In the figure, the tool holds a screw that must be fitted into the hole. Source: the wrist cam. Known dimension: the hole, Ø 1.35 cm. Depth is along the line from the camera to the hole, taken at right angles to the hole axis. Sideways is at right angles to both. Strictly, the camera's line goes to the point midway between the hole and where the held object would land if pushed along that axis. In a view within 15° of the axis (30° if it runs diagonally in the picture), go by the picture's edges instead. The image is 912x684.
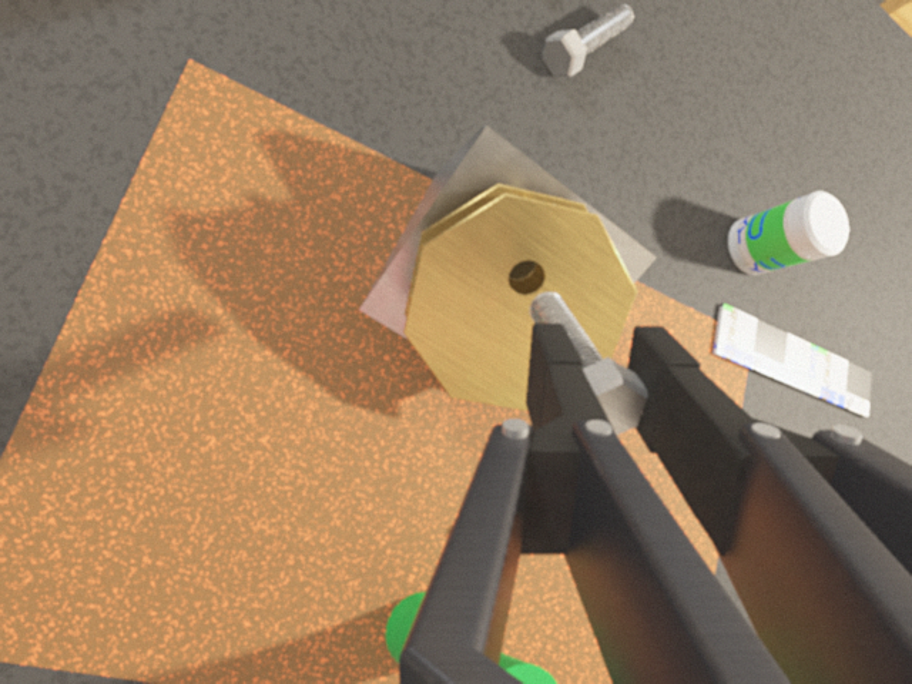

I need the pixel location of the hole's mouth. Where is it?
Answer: [526, 278]
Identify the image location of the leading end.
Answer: [545, 306]
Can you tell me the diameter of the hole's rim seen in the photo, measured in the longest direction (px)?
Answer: 38 px
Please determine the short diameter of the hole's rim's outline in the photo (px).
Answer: 35 px
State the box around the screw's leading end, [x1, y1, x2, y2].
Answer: [529, 291, 562, 321]
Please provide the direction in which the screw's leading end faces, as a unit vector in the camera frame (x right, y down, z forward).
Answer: [-0.19, -0.54, 0.82]
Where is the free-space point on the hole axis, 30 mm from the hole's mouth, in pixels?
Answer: [543, 309]
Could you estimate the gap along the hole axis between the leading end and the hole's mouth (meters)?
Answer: 0.015 m
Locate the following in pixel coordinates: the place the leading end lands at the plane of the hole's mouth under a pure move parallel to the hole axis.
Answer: [536, 291]
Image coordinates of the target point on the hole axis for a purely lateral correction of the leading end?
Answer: [535, 293]
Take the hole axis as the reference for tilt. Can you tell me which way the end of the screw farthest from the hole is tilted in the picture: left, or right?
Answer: Right
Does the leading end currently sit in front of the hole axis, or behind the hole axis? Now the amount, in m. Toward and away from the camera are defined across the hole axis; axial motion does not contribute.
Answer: Behind, 0.006 m
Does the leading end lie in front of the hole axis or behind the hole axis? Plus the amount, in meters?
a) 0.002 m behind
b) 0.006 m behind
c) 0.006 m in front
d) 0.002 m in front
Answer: b
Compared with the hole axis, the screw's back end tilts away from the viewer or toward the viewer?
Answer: Away
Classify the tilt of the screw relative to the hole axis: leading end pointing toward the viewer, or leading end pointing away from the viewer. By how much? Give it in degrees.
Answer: Toward, 11°
